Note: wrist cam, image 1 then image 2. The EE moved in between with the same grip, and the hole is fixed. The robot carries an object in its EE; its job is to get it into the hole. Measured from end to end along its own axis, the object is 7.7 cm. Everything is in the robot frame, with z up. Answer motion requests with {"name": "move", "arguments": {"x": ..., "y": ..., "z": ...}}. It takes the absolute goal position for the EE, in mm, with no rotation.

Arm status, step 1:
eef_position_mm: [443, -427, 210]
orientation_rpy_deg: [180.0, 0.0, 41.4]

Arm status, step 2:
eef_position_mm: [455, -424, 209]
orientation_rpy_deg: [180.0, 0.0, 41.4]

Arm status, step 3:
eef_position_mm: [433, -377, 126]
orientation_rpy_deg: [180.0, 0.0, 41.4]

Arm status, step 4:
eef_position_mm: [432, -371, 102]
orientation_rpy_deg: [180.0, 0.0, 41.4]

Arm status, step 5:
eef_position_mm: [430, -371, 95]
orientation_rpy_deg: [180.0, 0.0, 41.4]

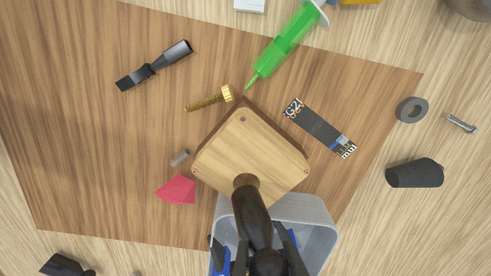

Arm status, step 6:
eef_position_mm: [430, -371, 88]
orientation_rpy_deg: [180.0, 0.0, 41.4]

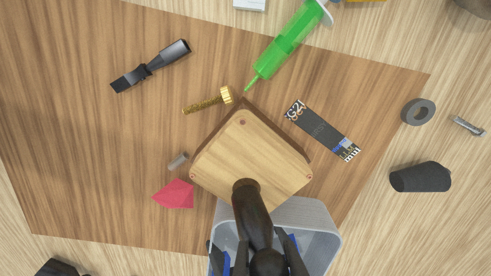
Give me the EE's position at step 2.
[455, -424, 209]
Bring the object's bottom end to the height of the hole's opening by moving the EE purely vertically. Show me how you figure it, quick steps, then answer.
Now at [430, -371, 88]
Move by [0, 0, -6]
x: 430 + 0 = 430
y: -371 + 0 = -371
z: 88 - 6 = 82
Final answer: {"name": "move", "arguments": {"x": 430, "y": -371, "z": 82}}
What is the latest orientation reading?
[180.0, 0.0, 41.4]
